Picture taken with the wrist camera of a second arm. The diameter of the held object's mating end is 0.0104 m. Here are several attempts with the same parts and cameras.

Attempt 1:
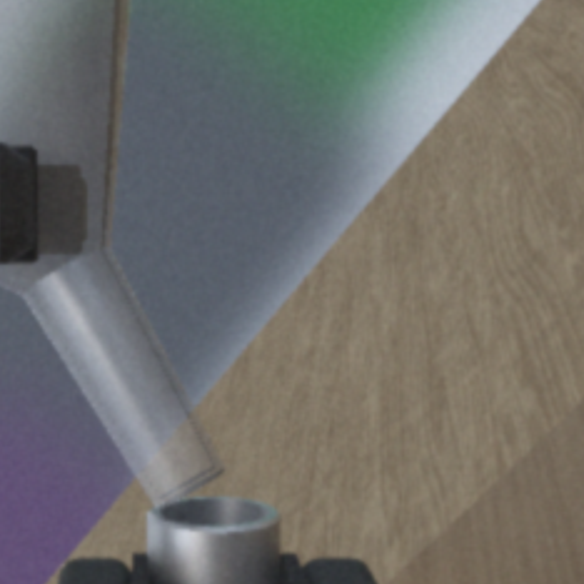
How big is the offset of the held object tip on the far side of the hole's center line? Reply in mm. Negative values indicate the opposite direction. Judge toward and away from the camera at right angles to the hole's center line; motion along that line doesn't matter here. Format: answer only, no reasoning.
0
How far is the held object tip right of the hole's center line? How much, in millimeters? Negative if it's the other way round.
-2
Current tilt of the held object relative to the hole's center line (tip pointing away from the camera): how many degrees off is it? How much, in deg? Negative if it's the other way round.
-7
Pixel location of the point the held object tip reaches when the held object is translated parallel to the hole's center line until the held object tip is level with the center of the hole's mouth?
[191, 510]
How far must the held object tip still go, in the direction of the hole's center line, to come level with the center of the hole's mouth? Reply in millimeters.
2 mm

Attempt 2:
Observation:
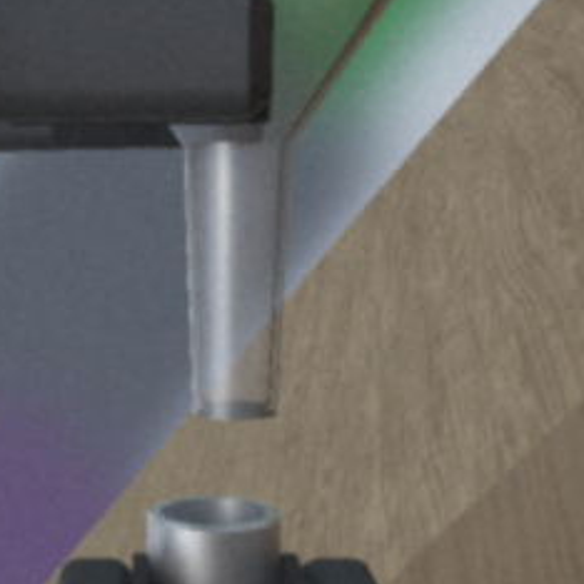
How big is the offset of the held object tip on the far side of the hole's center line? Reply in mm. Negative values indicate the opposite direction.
-3
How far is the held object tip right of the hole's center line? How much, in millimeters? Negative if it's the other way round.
+2
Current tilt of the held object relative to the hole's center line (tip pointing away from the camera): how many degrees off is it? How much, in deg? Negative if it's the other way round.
0
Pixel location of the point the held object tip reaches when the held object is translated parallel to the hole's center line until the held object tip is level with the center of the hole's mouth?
[234, 519]
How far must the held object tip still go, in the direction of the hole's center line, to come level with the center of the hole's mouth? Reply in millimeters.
11 mm

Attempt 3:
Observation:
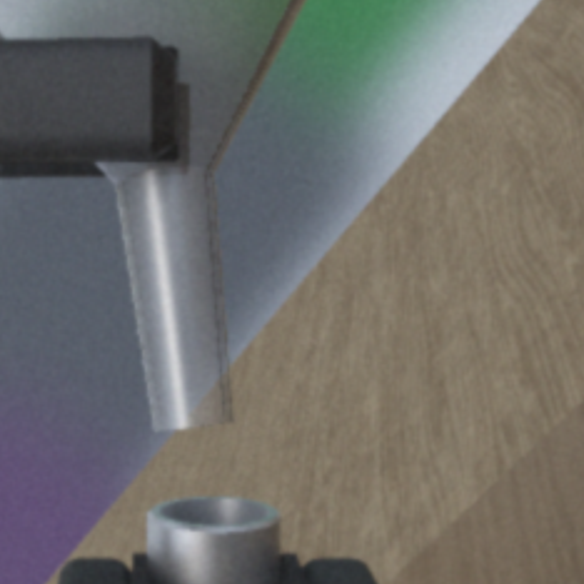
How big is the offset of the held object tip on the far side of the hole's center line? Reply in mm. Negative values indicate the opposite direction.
+1
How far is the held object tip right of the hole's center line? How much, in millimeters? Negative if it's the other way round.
-2
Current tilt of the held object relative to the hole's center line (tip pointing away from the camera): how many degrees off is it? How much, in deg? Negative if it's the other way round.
-9
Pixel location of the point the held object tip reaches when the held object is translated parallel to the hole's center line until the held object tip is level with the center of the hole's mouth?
[193, 507]
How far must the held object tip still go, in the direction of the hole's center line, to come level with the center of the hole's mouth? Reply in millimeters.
9 mm

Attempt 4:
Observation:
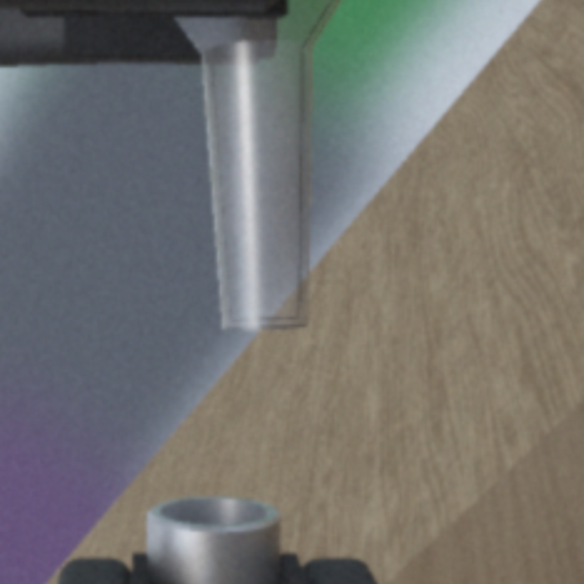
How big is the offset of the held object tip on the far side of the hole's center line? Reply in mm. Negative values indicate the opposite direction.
-4
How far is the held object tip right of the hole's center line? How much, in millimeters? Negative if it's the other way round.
+5
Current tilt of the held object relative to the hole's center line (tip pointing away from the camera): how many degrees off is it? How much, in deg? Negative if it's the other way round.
-2
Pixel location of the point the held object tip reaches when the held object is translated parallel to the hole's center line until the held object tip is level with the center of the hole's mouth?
[262, 522]
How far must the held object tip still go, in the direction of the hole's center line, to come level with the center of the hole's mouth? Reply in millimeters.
20 mm

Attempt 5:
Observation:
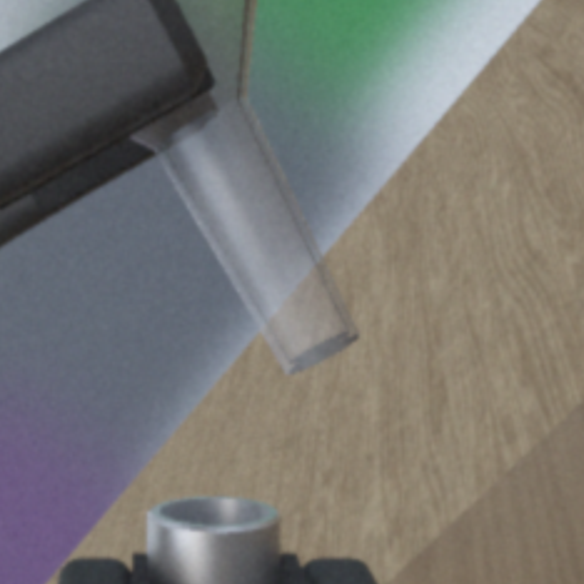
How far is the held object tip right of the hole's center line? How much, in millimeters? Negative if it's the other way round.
+11
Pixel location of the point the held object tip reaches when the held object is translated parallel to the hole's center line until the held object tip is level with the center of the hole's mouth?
[319, 513]
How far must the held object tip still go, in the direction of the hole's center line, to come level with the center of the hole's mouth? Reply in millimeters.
16 mm

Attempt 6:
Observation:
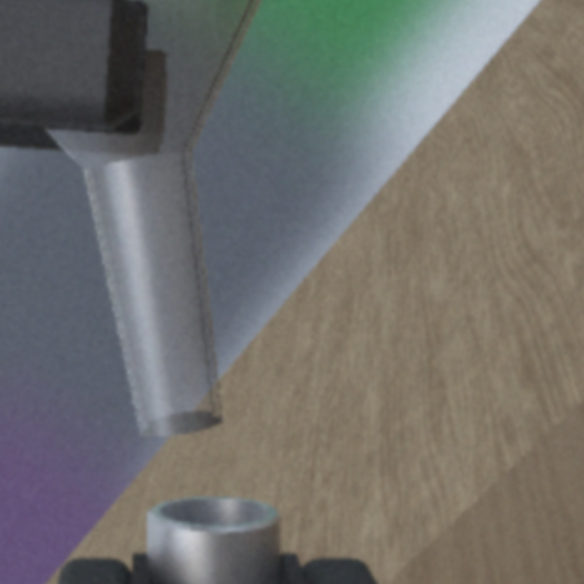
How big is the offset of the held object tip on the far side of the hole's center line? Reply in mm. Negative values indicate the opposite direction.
-5
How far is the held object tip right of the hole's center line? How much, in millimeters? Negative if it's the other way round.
-3
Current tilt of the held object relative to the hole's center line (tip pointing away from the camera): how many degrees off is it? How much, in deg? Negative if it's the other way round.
+1
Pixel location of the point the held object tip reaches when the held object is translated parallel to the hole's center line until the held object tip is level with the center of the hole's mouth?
[181, 522]
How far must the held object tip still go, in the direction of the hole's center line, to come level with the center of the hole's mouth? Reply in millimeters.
10 mm

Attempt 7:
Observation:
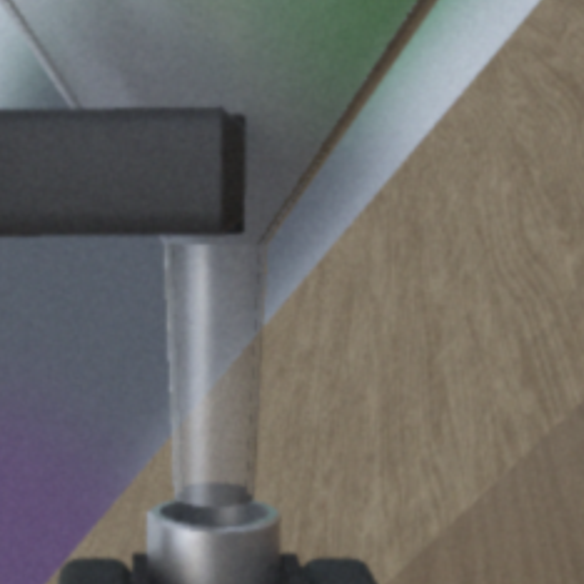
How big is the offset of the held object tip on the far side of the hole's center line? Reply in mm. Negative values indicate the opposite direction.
0
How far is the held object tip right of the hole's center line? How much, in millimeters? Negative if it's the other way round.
0
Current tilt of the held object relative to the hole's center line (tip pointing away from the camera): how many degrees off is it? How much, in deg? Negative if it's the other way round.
0
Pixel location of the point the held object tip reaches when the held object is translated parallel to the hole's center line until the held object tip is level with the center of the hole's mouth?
[214, 511]
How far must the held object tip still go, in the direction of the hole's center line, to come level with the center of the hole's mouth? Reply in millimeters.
2 mm
